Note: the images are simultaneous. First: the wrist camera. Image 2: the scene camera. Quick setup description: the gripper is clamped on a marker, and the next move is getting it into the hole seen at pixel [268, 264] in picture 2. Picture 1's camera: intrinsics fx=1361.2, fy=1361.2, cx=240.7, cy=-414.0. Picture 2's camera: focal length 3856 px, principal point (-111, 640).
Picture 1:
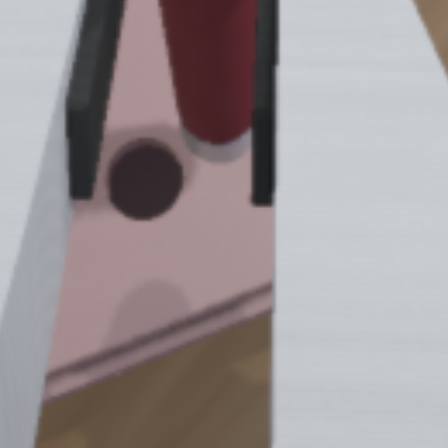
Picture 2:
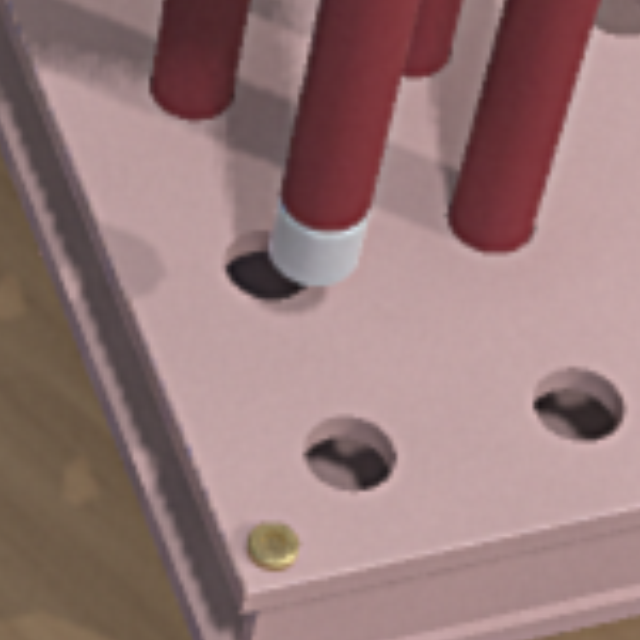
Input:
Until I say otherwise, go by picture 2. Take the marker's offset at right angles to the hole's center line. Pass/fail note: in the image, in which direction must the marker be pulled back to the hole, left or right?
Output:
Left
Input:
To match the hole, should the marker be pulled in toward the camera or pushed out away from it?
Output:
Pushed out
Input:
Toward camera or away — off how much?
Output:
11.4 mm toward the camera.
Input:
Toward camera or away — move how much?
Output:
11.4 mm away from the camera.
